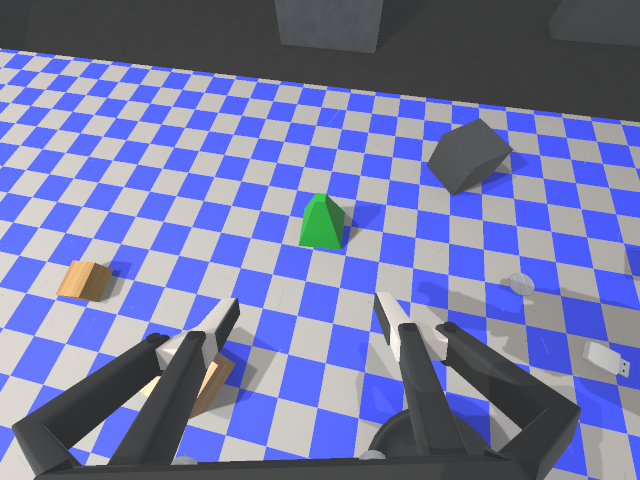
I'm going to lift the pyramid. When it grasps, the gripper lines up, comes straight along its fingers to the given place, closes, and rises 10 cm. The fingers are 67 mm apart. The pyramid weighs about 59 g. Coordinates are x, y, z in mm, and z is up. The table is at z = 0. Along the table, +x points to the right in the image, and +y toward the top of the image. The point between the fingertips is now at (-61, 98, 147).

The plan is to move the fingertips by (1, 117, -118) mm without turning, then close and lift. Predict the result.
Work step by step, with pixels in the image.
Open fingertips: (287, 215) and (349, 212)
Their height above the table: 29 mm
Way in: clear.
The fingers overlap it by 27 mm from their tips.
Width at the pads: 33 mm
Once gripped, the pads press on it about 20° from head-on.
Weight: about 59 g
Center of mass: (321, 220)
The pads can hold that.
Answer: It's held firmly, and lifts cleanly.

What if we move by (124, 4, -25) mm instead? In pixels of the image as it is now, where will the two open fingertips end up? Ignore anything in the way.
(465, 304) and (583, 300)

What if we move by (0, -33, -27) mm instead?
(247, 375) and (371, 371)

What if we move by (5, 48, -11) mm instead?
(262, 228) and (373, 223)

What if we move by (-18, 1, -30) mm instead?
(225, 312) and (336, 308)

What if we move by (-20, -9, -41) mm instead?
(225, 331) and (332, 327)

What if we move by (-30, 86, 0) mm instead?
(209, 167) and (315, 162)

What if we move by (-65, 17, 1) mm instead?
(121, 273) and (247, 268)

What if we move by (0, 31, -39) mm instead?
(262, 269) and (361, 265)
